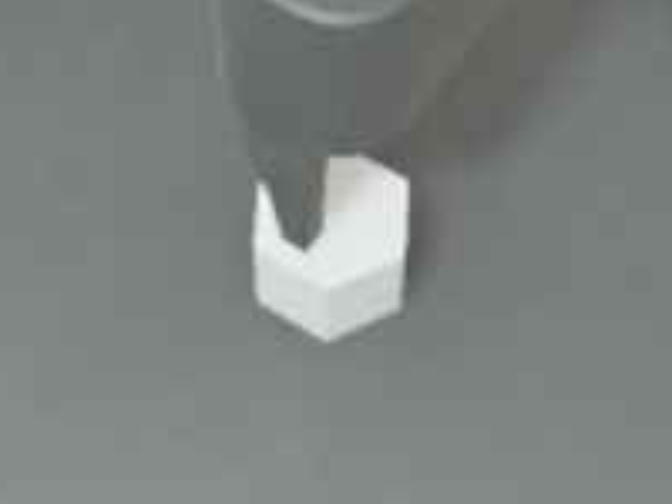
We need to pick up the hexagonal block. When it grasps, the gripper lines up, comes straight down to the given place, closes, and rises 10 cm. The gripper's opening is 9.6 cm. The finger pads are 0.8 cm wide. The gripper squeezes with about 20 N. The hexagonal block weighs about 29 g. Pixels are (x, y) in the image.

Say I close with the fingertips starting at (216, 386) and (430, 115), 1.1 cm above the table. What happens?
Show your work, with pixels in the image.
Way in: clear.
The fingers overlap it by 1.7 cm from their tips.
Width at the pads: 3.6 cm
Once gripped, the pads press on it head-on.
Weight: about 29 g
Center of mass: (331, 242), 0.1 cm horizontally from the middle of where it's gripped
The pads can hold that.
Answer: It's held firmly, and lifts cleanly.
